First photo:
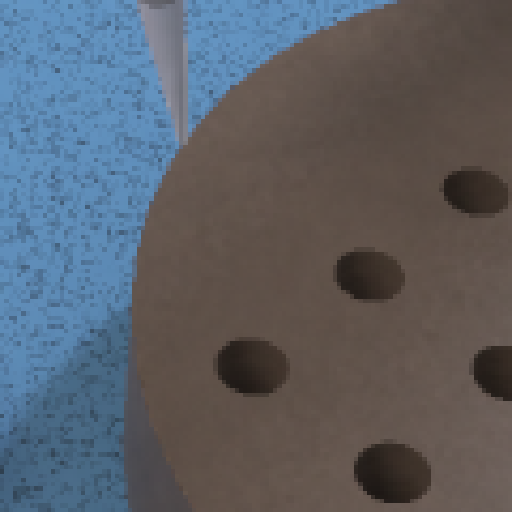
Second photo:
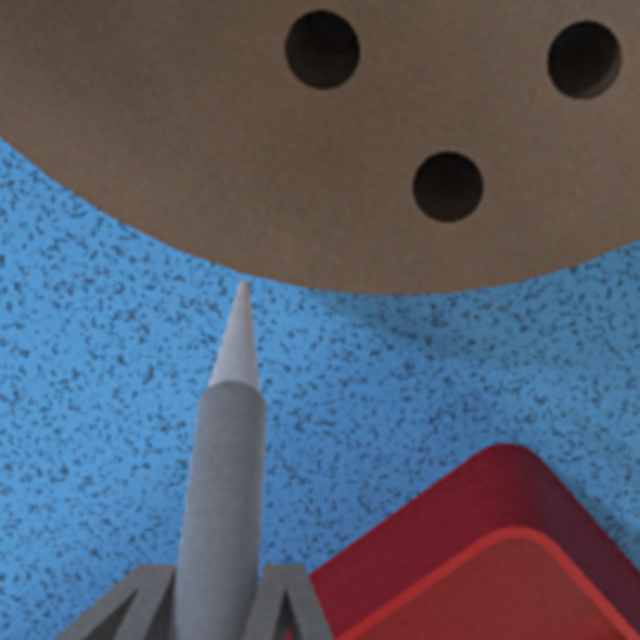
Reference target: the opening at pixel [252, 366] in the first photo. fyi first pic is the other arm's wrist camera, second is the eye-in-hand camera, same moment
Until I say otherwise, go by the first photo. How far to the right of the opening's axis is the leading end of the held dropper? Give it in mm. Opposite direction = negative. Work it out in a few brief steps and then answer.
Tip at (183, 141), opening at (252, 366)
Gap along the axis ≈ 19.7 mm
Pushed straight in, it lands at (175, 221)
Its miss has a component of 92.4 px left
Scale that way ≈ 5.71 px/mm
Offset = 92.4 / 5.71 = 16.2 mm
Final answer: -16.2
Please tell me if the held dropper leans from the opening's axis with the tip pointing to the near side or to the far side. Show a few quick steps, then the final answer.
Tip at (183, 141)
20 mm back along its center line: (170, 58)
If it were straight, that would be at (191, 51)
The difference has a component of 7.8 px to the near side
At about 3.99 px/mm, that's 7.8 / 3.99 = 2.0 mm
Its rear end leans asin(2.0 / 20) = 6° that way, so its tip points to the far side
Final answer: far side
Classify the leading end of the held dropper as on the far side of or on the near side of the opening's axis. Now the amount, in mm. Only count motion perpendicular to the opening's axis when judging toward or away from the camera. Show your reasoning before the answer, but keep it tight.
The first photo: tip at (183, 141), opening at (252, 366)
The second photo: tip at (244, 284), opening at (448, 187)
Let g be the gap along the axis, d the offset away from the first photo's camera, and s the offset to the right in the first photo
s ≈ -16.2 mm
In the first photo it looks 36.8 mm out along the axis: 0.65 g + 0.76 d + 0.03 s = 36.8
In the second photo it looks -34.9 mm across the axis (right is positive): -0.98 d + 0.2 s = -34.9
Solving: g = 19.6 mm, d = 32.3 mm
Final answer: far side, 32.3 mm
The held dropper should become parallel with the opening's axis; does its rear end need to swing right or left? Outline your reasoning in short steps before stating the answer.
Tip at (183, 141)
20 mm back along its center line: (170, 58)
If it were straight, that would be at (191, 51)
The difference has a component of 19.6 px left
At about 6.09 px/mm, that's 19.6 / 6.09 = 3.2 mm
Its rear end leans asin(3.2 / 20) = 9° that way, so its tip points right
Final answer: right
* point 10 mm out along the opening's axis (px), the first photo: (258, 327)
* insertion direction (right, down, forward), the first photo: [-0.08, 0.64, 0.77]
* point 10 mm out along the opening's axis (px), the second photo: (448, 203)
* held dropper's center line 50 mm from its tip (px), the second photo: (227, 464)
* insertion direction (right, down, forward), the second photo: [0.00, -0.51, 0.86]
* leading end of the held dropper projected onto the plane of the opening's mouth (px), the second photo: (258, 248)
